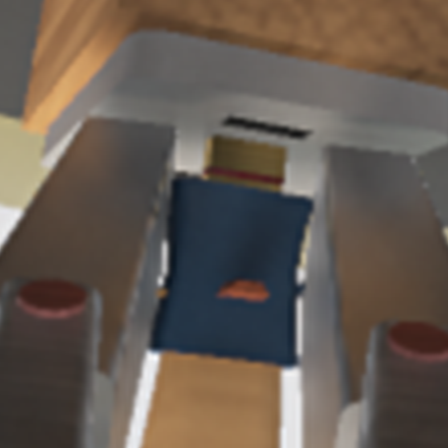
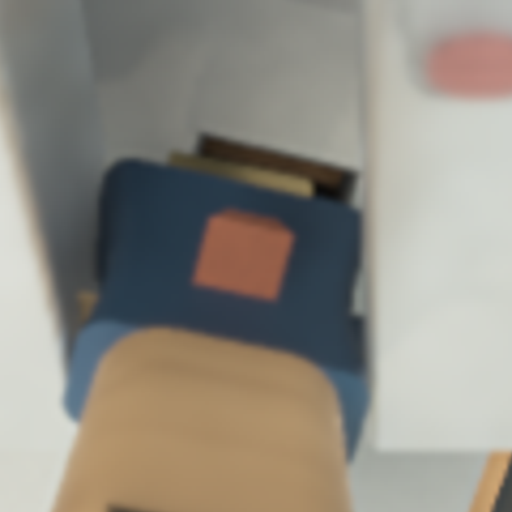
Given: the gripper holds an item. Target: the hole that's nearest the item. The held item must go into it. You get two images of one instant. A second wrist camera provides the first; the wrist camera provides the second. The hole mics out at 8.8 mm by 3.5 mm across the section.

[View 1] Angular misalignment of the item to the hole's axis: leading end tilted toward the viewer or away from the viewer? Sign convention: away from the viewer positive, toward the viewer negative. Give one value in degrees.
0
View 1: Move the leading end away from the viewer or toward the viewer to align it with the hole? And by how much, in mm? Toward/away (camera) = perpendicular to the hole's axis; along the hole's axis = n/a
Away, 1.0 mm
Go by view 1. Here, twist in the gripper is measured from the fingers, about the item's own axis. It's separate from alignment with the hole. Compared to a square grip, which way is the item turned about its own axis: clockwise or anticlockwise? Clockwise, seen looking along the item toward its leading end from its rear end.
Clockwise
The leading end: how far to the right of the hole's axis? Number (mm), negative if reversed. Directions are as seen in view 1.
-2.0
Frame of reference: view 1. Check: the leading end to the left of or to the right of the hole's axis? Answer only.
Left
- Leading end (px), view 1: [246, 142]
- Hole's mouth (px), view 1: [266, 128]
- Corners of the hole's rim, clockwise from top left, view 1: [222, 124], [232, 117], [311, 132], [299, 138]
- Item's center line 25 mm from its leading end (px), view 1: [218, 388]
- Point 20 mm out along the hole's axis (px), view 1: [245, 318]
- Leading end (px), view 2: [235, 185]
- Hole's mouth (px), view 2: [271, 182]
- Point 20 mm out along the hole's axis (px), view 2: [258, 369]
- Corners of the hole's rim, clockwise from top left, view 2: [204, 138], [352, 175], [336, 226], [189, 190]
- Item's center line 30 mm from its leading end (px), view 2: [208, 487]
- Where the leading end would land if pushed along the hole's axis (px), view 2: [236, 168]
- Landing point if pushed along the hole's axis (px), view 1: [248, 124]
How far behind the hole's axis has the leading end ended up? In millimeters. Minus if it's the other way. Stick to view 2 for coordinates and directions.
-0.8
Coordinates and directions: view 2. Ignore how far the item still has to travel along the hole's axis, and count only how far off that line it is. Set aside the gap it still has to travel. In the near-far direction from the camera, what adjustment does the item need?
Move it farther from the camera.
